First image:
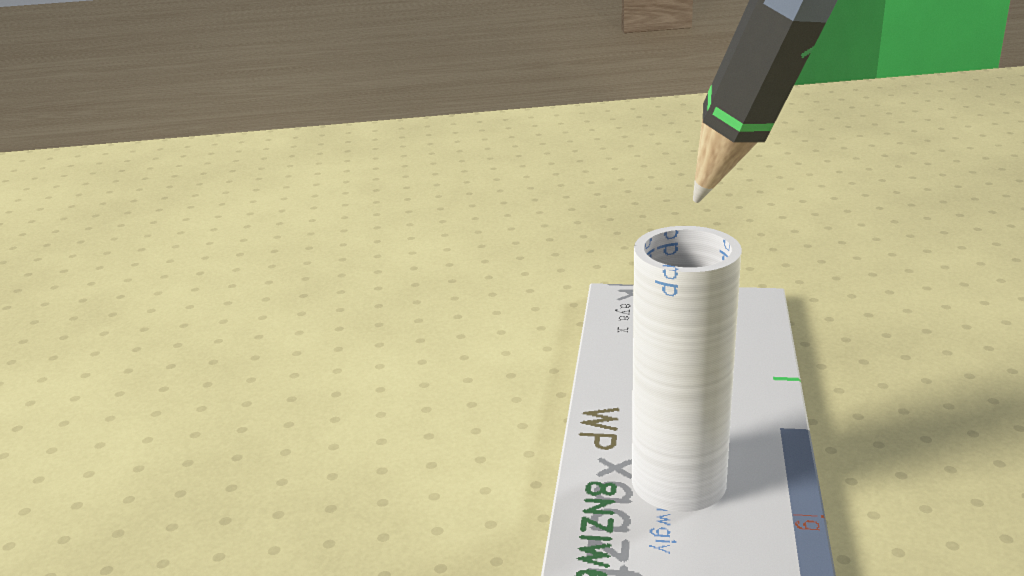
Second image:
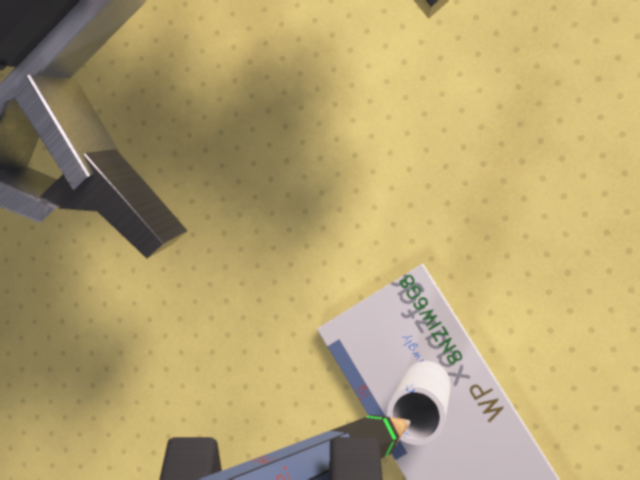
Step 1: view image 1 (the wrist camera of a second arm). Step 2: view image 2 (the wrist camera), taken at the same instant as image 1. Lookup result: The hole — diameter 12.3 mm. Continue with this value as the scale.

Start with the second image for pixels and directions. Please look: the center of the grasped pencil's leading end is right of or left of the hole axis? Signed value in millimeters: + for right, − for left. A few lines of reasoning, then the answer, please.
Leading end at [408, 422], hole at [415, 415]
Gap along the axis ≈ 7.6 mm
Pushed straight in, it lands at [411, 414]
Its miss has a component of 4.7 px left
Scale that way ≈ 3.88 px/mm
Offset = 4.7 / 3.88 = 1.2 mm
Answer: -1.2
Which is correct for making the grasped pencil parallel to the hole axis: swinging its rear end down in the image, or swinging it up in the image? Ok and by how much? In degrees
0°
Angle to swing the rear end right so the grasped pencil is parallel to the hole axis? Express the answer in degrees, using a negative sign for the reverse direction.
23
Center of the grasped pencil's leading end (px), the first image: [696, 200]
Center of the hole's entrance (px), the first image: [687, 247]
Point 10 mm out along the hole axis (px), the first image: [689, 182]
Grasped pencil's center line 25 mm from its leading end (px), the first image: [771, 43]
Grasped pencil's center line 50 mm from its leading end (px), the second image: [280, 477]
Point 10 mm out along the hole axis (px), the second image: [412, 425]
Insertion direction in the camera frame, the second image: [0.23, 0.02, 0.97]
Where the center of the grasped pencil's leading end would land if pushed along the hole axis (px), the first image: [694, 250]
